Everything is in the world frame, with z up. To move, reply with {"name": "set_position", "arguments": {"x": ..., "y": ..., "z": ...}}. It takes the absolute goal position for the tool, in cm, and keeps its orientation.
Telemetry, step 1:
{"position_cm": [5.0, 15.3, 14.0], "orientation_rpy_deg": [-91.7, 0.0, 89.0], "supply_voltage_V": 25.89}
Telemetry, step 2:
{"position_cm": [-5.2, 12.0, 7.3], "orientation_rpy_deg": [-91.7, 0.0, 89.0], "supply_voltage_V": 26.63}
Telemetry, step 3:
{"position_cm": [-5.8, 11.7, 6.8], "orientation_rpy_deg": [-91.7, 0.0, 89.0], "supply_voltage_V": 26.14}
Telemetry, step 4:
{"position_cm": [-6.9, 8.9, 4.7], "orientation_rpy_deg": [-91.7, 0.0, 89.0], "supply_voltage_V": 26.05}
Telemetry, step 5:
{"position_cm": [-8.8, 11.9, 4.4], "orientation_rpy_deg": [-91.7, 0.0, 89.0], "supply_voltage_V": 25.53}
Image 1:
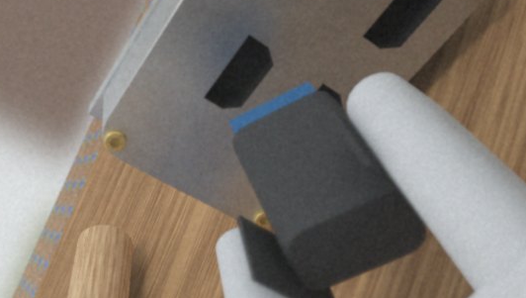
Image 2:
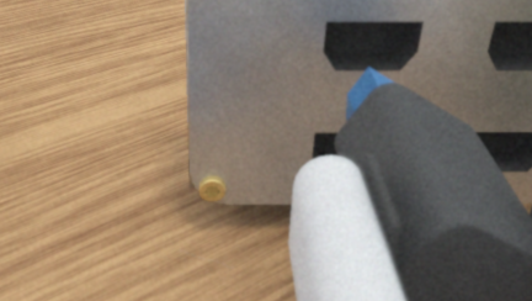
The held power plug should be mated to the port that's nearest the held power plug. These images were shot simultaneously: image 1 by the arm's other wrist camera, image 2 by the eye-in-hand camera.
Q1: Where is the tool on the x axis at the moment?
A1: -8.8

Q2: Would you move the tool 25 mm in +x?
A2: {"name": "set_position", "arguments": {"x": -6.3, "y": 11.9, "z": 4.4}}
